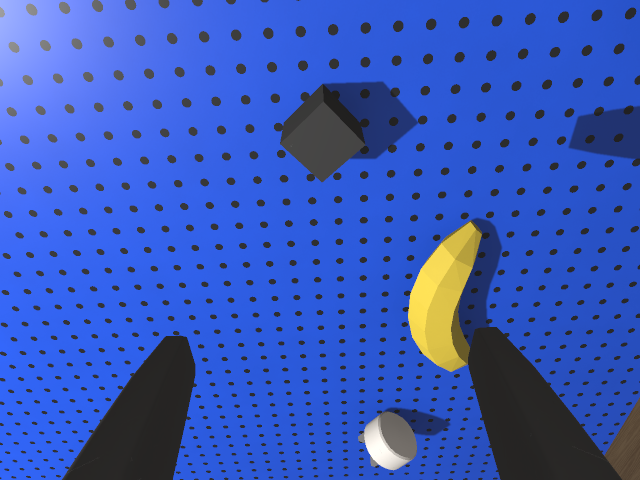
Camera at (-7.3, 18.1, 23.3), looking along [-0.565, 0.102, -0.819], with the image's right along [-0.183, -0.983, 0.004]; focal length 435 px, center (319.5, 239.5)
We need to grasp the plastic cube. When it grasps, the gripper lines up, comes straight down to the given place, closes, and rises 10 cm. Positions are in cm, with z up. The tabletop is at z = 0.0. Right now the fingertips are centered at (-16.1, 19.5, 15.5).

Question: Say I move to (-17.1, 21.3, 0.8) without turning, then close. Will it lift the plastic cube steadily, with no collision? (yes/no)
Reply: no

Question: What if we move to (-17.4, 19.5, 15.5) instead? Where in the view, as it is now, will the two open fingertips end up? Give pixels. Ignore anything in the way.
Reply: (207, 381) and (470, 375)

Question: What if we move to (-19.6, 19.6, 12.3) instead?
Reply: (239, 345) and (439, 340)
